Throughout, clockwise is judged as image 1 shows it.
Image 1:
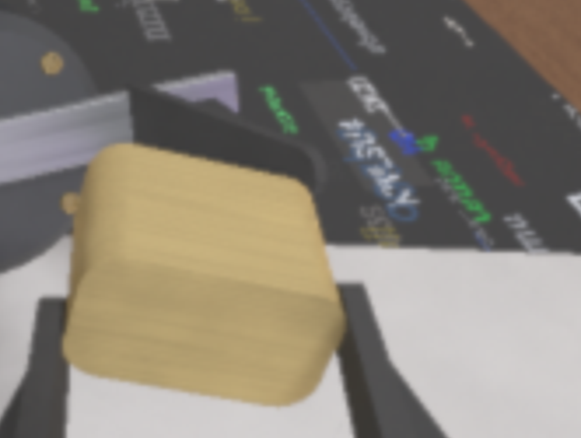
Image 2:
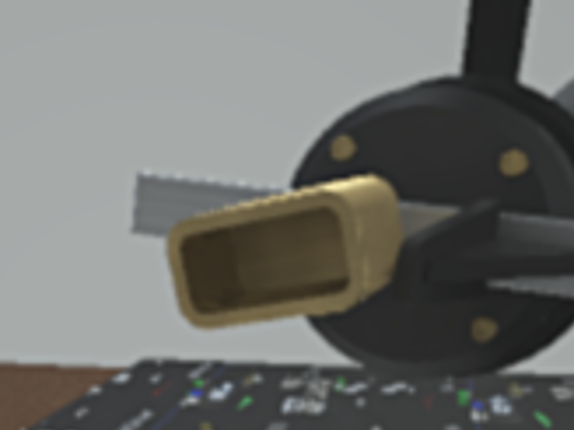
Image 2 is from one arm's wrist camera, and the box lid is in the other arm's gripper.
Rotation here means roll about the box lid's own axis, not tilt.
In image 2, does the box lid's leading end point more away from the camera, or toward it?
toward

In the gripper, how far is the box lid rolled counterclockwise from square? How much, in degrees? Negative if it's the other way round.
-18
